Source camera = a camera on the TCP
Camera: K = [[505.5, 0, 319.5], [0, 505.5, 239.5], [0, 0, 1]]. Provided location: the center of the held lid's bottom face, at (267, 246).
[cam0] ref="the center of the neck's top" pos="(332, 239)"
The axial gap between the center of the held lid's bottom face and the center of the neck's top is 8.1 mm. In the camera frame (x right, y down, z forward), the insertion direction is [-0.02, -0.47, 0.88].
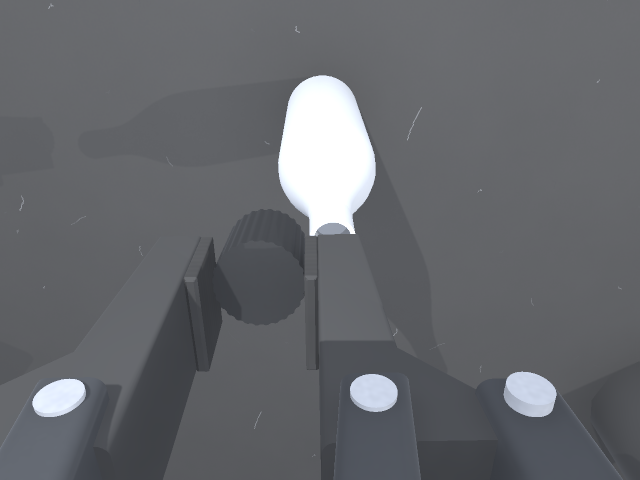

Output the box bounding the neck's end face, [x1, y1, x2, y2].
[309, 218, 355, 259]

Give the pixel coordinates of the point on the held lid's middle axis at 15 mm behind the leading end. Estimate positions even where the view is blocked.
(260, 277)

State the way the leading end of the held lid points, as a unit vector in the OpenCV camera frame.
[-0.02, -0.35, 0.94]

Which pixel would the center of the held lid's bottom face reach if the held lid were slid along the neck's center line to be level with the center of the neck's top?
(270, 228)

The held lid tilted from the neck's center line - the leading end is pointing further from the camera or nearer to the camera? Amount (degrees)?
further, 7.6°

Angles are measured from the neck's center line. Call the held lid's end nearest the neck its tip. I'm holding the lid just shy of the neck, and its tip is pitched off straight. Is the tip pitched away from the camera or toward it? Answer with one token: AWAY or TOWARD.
AWAY

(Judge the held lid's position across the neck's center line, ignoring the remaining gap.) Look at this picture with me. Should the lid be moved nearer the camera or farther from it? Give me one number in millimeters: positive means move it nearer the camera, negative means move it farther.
-2 mm

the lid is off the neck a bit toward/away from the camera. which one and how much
toward, 2 mm
